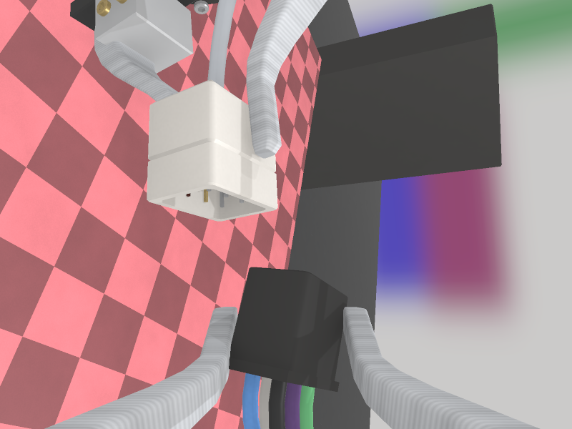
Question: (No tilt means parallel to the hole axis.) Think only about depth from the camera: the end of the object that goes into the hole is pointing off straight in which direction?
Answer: Away from the camera
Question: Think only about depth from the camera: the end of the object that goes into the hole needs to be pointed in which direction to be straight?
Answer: Toward the camera
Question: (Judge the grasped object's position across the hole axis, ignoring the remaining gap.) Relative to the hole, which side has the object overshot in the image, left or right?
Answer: Right
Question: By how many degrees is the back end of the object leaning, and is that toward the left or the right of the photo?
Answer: 15°, toward the left.
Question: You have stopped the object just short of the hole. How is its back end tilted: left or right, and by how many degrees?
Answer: Left, 15°
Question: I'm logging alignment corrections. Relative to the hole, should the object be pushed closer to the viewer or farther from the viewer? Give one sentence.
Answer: It should be pushed farther from the viewer.
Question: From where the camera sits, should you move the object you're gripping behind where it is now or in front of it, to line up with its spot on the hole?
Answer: Behind
